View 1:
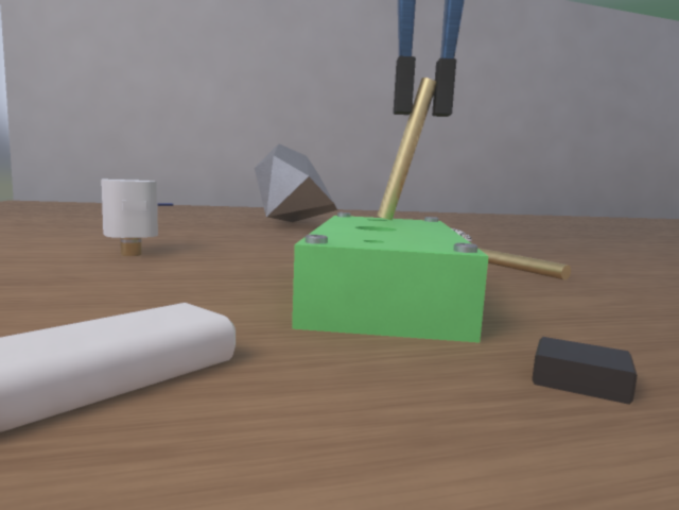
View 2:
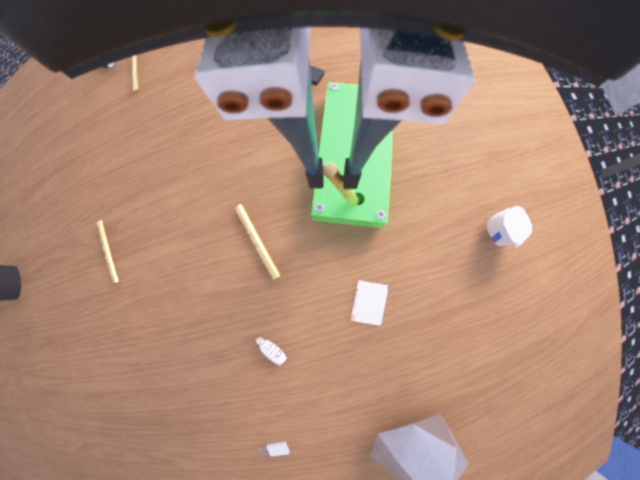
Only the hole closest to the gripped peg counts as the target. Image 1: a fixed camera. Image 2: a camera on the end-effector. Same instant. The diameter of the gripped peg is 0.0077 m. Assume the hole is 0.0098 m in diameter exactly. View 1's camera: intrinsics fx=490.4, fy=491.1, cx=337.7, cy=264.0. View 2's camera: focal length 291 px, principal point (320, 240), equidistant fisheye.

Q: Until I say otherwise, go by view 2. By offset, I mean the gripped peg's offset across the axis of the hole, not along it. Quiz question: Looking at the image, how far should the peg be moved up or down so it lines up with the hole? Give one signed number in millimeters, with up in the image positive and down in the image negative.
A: +2 mm
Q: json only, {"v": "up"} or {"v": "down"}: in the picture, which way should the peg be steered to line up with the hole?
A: {"v": "up"}
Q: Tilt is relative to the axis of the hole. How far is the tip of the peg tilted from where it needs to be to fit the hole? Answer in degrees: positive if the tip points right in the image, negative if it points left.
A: +14°
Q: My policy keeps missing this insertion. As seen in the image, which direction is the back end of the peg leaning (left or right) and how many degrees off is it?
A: Left, 14 degrees
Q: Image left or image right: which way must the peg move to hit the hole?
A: Image right
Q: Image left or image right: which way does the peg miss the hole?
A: Image left
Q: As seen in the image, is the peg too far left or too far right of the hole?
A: Too far left
